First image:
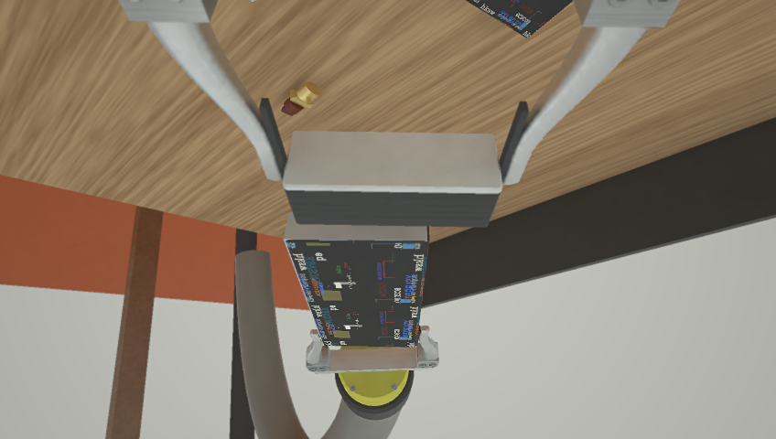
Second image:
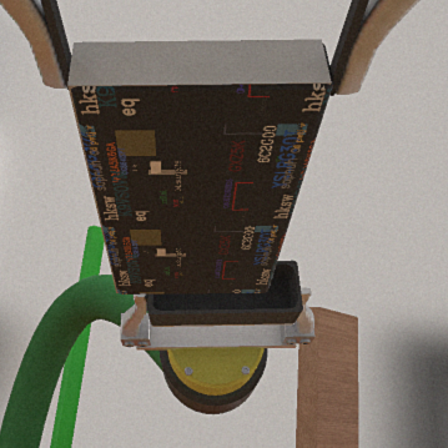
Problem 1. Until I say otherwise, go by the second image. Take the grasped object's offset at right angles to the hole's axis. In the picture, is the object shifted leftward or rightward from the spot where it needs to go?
It's shifted leftward.
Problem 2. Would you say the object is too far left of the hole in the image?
Yes
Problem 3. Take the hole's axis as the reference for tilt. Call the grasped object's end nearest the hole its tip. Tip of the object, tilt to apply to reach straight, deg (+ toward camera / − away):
-5°
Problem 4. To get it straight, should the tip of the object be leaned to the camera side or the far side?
Lean it 5° to the far side.
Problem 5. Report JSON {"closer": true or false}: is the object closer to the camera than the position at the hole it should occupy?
{"closer": true}
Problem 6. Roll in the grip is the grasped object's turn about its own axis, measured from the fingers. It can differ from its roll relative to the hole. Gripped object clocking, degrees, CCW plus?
+3°
